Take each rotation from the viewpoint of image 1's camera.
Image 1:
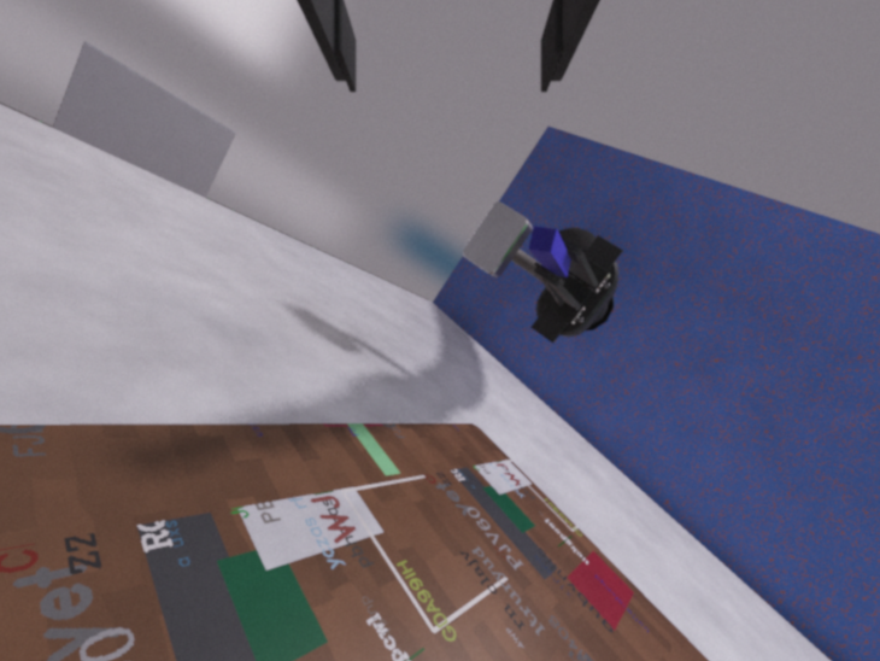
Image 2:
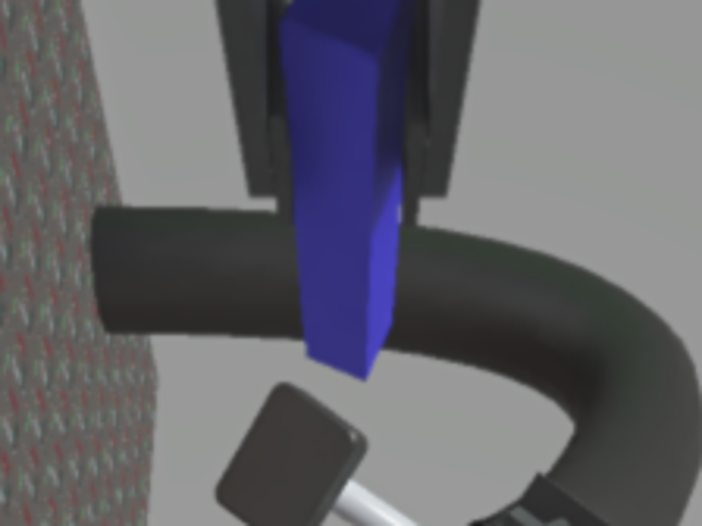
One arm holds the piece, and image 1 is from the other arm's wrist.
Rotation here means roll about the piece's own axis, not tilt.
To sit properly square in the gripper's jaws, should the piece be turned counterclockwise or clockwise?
Clockwise

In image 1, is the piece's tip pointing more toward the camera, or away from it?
Toward

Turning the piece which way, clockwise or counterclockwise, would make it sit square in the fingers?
Clockwise
